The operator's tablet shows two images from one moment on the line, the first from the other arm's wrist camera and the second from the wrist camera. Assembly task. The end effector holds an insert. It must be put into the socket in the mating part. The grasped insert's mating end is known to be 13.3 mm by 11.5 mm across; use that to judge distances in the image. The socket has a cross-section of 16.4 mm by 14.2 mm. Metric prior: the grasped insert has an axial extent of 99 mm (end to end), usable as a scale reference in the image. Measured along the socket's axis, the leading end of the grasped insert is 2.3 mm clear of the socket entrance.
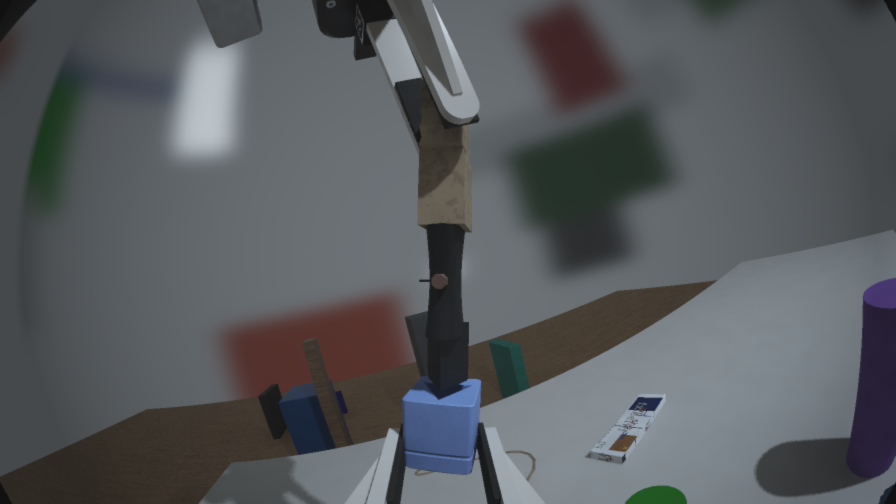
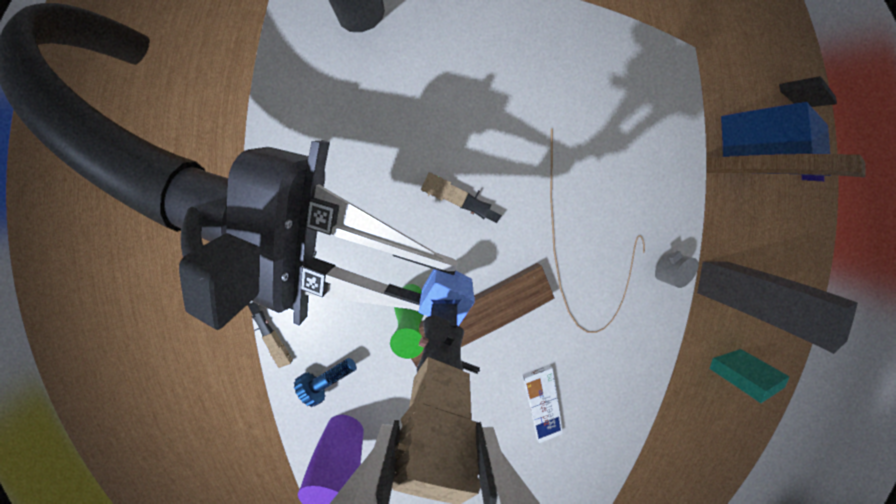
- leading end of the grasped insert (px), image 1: (445, 383)
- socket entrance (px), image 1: (444, 389)
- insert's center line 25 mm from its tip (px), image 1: (446, 305)
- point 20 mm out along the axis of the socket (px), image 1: (445, 328)
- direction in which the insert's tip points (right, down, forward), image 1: [-0.01, 1.00, -0.07]
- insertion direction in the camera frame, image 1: [-0.01, 1.00, -0.07]
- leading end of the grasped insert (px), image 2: (444, 309)
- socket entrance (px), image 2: (446, 306)
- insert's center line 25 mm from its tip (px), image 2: (443, 339)
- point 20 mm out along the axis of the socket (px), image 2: (445, 330)
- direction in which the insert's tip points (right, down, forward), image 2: [0.02, -0.40, 0.92]
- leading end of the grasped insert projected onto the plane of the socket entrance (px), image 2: (444, 306)
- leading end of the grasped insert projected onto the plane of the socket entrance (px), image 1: (445, 389)
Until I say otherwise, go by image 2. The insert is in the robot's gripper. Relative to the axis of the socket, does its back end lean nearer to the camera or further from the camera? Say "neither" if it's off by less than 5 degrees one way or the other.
neither
